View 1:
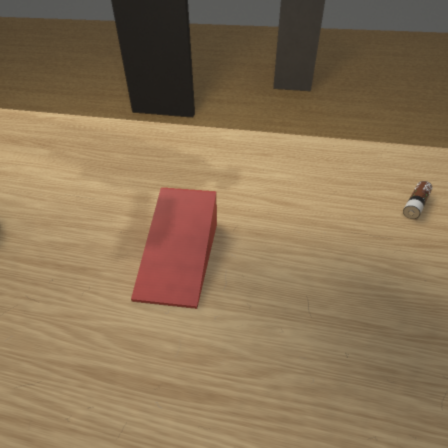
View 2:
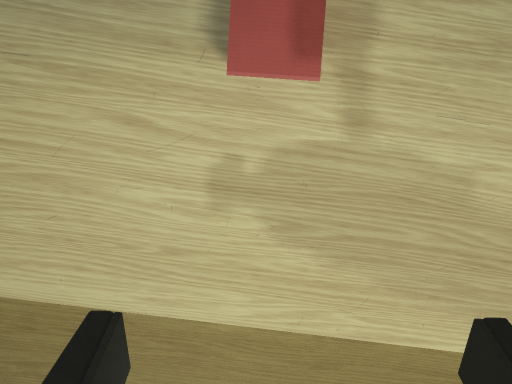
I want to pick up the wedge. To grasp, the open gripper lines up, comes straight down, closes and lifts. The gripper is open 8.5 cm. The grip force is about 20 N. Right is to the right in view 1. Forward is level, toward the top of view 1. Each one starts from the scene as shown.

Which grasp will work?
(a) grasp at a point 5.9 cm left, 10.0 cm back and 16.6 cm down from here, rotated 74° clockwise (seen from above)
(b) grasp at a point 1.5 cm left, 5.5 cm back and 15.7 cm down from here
(b)

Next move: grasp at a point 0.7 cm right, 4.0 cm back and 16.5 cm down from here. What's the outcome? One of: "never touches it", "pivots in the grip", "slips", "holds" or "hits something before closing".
holds

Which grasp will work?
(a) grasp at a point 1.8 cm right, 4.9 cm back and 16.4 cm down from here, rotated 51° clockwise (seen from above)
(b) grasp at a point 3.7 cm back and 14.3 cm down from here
(b)

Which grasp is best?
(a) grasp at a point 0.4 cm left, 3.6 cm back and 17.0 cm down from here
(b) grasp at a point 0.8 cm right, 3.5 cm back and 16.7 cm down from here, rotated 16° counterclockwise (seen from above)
(a)

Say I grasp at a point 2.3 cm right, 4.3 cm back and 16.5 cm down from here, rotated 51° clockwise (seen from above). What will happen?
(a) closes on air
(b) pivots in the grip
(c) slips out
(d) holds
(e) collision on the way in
c

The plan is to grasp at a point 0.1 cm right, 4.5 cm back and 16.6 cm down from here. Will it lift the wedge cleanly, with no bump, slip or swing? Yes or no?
Yes
